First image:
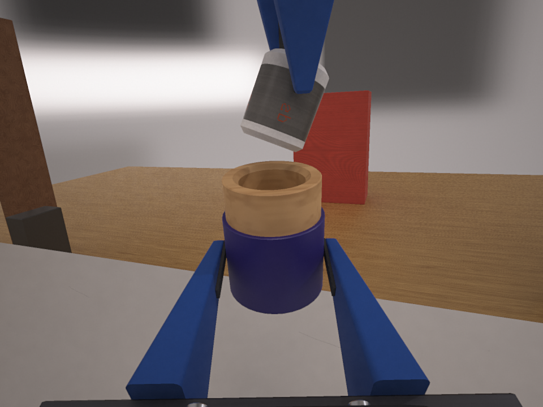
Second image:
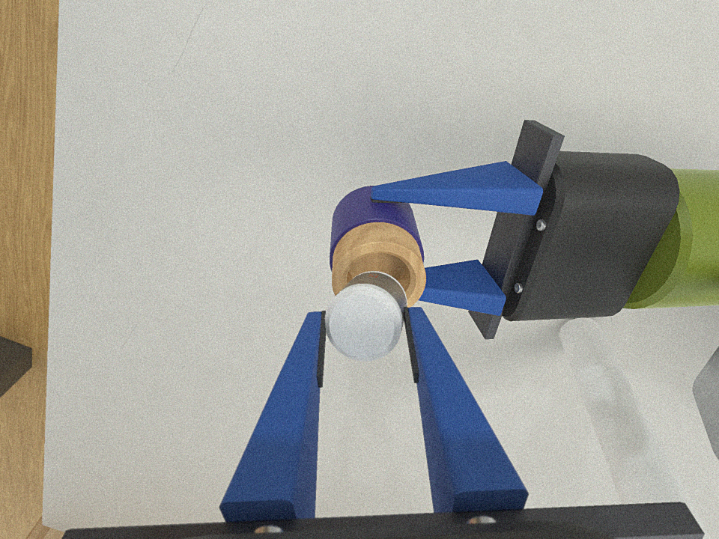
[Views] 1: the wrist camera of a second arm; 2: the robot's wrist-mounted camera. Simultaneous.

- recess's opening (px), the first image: (271, 175)
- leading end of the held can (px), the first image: (269, 142)
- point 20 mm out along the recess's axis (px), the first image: (269, 121)
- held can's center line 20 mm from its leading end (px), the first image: (288, 89)
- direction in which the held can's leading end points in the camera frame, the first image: [-0.34, 0.92, 0.17]
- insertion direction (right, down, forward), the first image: [0.04, 0.91, 0.41]
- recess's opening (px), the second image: (378, 282)
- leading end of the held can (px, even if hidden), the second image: (375, 301)
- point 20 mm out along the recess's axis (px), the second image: (382, 315)
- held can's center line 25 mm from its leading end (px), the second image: (364, 321)
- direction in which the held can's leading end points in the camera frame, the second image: [0.17, -0.17, 0.97]
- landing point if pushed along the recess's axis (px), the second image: (373, 283)
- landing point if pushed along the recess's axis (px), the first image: (271, 173)

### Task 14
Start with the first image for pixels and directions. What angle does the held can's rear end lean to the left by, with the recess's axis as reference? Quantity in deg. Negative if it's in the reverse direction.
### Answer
-22.5

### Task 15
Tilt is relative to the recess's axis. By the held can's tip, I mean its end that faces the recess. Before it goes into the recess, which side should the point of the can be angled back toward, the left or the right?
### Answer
It should be angled back toward the right.

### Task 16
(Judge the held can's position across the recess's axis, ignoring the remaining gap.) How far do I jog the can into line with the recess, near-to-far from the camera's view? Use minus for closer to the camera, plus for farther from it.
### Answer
-2.1 mm

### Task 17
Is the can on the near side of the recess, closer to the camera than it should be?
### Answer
No

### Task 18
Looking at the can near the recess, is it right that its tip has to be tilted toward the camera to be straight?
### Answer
No

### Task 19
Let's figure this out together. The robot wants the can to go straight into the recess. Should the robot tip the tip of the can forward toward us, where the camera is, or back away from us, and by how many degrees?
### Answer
Back away from us, 14.0 degrees.

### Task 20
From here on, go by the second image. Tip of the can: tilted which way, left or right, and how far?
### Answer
8.9° to the right

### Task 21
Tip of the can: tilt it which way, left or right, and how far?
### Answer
8.9° to the left
